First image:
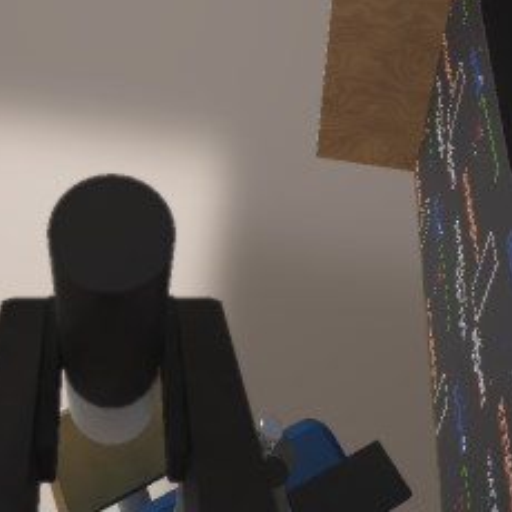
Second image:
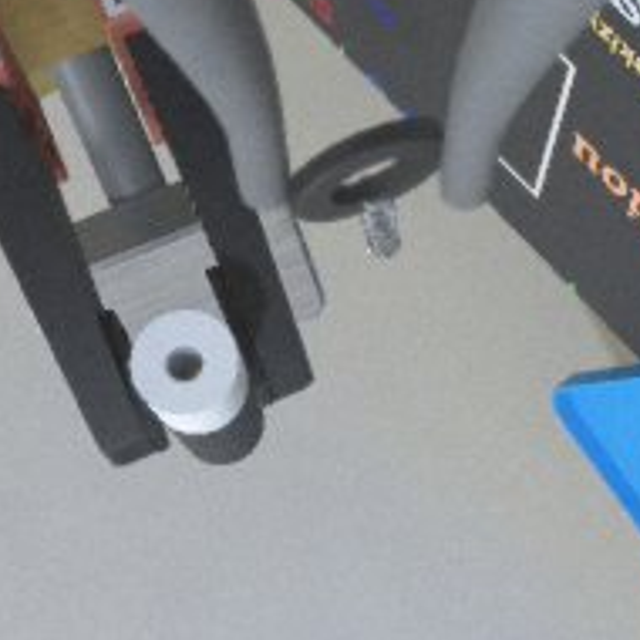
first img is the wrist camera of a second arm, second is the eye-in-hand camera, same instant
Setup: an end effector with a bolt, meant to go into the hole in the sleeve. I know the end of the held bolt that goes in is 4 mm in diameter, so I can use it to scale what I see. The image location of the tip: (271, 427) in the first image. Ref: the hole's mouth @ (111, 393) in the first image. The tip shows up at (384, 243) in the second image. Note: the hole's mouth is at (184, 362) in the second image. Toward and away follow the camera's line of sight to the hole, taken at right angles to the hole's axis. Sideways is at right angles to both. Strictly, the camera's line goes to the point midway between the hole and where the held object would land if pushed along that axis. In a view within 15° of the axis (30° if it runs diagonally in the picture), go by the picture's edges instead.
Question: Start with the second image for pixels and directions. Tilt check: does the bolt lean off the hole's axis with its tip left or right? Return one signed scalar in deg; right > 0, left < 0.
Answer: 4

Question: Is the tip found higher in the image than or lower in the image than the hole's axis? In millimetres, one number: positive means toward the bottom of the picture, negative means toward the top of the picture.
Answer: -11.3

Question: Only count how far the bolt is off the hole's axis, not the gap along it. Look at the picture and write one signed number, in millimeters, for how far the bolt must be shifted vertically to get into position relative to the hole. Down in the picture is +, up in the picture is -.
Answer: +11.3 mm

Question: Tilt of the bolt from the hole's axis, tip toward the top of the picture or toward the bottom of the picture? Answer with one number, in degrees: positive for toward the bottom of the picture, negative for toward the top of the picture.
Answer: 0

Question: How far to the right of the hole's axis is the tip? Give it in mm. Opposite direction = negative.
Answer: 25.2
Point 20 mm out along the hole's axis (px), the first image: (111, 433)
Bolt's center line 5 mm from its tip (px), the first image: (265, 436)
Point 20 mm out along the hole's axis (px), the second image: (163, 327)
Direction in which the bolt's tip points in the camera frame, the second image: [0.00, 0.26, 0.97]
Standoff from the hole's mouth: 17.3 mm
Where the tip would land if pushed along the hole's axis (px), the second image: (382, 280)
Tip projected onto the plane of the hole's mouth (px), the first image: (289, 391)

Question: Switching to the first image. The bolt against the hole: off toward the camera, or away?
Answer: away

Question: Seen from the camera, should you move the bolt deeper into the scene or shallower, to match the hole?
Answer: Shallower
